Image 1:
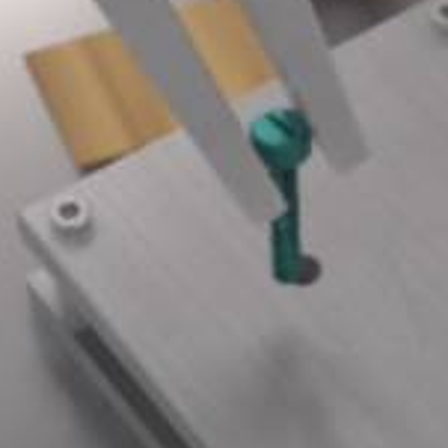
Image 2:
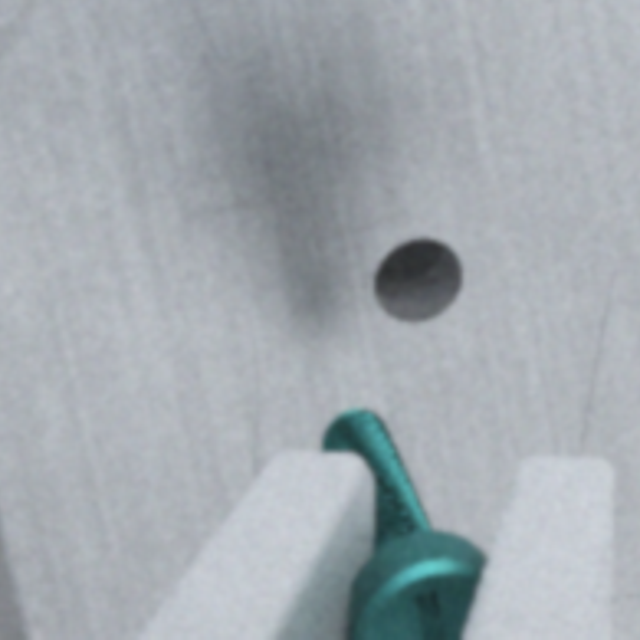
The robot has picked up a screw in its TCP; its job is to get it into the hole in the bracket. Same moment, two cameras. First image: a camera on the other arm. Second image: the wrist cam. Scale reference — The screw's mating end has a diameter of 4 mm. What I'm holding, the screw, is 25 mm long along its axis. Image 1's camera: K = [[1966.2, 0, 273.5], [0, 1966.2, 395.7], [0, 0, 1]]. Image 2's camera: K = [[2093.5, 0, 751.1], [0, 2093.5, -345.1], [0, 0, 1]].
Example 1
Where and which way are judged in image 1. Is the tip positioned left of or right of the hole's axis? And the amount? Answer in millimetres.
1.9 mm left
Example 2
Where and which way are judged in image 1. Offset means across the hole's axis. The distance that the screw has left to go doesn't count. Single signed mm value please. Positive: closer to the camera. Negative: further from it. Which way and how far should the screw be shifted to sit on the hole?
-7.0
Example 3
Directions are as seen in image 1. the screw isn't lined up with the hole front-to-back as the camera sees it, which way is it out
forward, toward the camera
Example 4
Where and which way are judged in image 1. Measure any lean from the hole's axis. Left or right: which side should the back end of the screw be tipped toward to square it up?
Right
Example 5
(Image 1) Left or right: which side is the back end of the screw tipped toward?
Left
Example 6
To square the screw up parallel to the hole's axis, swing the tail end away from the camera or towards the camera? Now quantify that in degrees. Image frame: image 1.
8° towards
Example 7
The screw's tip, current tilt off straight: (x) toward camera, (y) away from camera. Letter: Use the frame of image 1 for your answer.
x
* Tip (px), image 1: (286, 274)
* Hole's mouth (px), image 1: (301, 269)
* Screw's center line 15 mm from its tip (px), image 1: (283, 188)
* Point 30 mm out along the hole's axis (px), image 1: (308, 121)
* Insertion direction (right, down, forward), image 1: [-0.02, 0.56, 0.83]
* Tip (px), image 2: (354, 440)
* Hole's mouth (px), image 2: (418, 280)
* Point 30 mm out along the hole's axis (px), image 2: (521, 563)
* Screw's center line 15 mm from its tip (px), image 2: (398, 551)
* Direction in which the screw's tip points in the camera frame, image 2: [-0.33, -0.02, 0.94]
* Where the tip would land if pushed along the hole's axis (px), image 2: (336, 372)
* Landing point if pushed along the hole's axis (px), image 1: (285, 311)
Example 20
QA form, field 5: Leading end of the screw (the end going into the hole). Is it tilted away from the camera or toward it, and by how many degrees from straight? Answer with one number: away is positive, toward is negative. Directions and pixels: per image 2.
8°
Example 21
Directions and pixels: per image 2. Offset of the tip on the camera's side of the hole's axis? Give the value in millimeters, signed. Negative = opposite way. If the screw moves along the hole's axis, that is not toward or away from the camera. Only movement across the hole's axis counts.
-3.8
